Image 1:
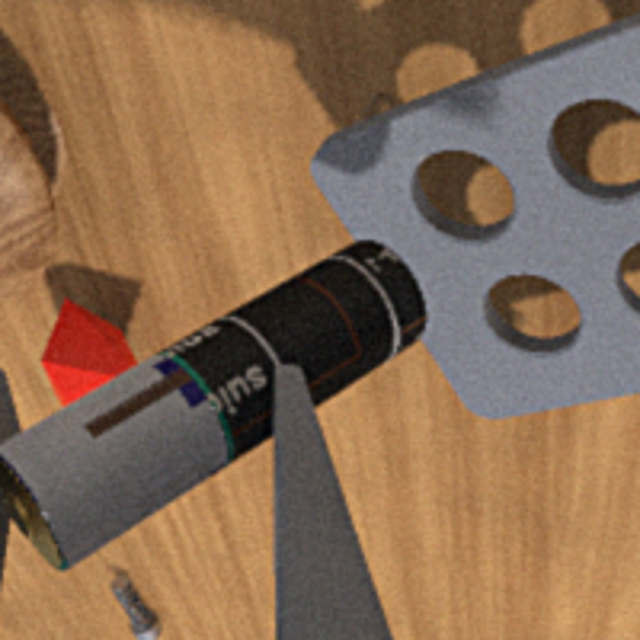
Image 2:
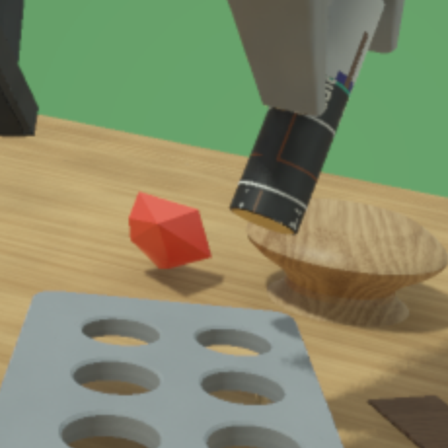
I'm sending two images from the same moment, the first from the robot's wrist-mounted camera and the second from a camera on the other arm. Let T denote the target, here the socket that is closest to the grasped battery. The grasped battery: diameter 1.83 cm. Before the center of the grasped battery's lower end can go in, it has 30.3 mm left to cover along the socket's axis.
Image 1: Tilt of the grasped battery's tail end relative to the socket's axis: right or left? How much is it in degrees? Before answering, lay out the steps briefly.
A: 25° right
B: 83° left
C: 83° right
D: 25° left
Tip at (385, 292)
50 mm back along its center line: (118, 454)
If it were straight, that would be at (254, 541)
The difference has a component of 166.3 px left
At about 7.76 px/mm, that's 166.3 / 7.76 = 21.4 mm
Its tail end leans asin(21.4 / 50) = 25° that way, so its tip points right
Final answer: D

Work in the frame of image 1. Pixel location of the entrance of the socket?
(460, 198)

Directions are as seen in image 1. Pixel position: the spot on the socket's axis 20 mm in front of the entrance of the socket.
(429, 264)

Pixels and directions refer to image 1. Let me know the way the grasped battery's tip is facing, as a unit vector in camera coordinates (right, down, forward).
[0.76, -0.49, 0.42]

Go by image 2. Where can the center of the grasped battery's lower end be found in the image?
(262, 222)

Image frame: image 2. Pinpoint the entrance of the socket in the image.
(234, 339)

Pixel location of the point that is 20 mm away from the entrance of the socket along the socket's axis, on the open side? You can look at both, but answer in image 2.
(244, 263)

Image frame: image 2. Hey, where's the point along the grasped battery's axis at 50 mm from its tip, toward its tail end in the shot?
(332, 43)

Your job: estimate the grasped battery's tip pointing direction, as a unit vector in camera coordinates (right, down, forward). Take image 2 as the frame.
[-0.35, 0.91, -0.21]

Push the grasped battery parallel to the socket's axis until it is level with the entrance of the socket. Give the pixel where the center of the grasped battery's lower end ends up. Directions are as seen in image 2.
(246, 337)

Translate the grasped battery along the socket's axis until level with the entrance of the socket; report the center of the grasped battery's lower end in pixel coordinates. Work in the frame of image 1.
(438, 187)
